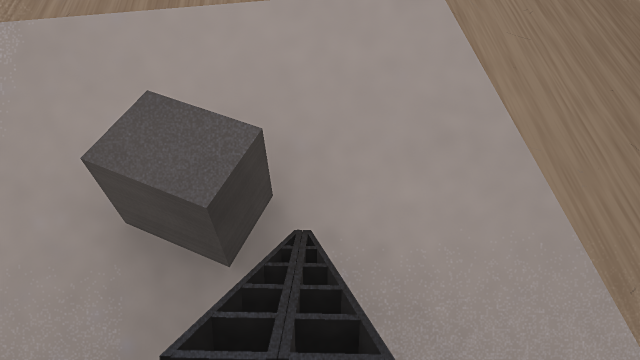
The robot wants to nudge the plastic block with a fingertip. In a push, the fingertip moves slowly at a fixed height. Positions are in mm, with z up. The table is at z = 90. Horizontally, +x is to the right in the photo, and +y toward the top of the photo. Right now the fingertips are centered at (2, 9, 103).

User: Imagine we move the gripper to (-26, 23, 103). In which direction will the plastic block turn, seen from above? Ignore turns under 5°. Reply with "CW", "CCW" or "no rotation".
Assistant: no rotation

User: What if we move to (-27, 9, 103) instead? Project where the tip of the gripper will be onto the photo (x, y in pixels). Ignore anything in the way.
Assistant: (220, 235)

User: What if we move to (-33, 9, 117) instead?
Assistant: (192, 214)

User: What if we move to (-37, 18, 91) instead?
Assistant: (201, 230)

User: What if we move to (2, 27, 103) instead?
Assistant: (303, 192)
